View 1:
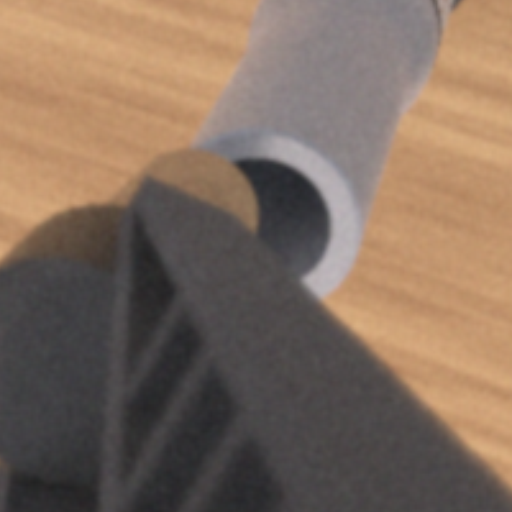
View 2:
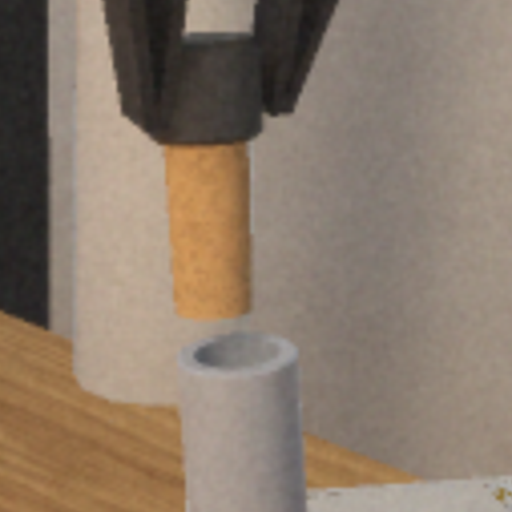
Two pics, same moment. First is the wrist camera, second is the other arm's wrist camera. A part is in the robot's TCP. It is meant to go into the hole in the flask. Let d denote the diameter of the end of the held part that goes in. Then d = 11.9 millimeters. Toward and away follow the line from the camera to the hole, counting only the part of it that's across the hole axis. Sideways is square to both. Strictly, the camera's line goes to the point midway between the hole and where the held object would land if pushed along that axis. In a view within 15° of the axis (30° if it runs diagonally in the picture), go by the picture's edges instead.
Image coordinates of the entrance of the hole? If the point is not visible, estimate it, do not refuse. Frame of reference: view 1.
(260, 223)
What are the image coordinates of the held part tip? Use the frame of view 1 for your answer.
(192, 212)
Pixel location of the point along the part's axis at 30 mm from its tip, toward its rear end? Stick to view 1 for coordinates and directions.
(94, 332)
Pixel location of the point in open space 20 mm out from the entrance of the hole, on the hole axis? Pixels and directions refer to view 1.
(217, 320)
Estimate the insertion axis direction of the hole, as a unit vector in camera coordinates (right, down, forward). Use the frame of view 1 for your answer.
[0.25, -0.38, 0.89]
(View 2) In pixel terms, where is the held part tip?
(213, 310)
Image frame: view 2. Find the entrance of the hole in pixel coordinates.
(236, 352)
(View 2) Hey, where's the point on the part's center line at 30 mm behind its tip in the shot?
(204, 103)
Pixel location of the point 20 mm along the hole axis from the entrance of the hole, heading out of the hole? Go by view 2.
(227, 217)
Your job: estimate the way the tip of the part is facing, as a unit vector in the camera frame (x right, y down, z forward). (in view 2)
[0.04, 0.98, 0.17]
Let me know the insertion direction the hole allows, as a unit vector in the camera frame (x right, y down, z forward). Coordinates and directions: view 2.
[0.06, 0.96, 0.26]
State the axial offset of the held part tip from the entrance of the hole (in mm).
5 mm
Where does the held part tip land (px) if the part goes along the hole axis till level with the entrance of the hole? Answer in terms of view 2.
(216, 342)
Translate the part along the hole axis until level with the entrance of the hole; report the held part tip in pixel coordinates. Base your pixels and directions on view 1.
(203, 191)
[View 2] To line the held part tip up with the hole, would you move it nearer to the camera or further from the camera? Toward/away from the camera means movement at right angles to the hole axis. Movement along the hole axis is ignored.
Nearer
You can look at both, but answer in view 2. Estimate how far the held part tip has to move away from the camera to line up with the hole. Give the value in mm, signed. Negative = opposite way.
-5
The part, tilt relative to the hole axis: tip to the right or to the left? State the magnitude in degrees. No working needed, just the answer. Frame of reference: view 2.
Left, 1 degree
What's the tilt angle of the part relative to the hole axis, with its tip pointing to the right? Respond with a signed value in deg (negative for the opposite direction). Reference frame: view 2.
-1
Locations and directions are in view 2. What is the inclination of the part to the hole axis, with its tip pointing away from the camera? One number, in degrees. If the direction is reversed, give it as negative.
-5
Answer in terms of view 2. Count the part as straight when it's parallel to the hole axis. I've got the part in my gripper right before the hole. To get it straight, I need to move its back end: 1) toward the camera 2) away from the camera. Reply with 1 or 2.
1
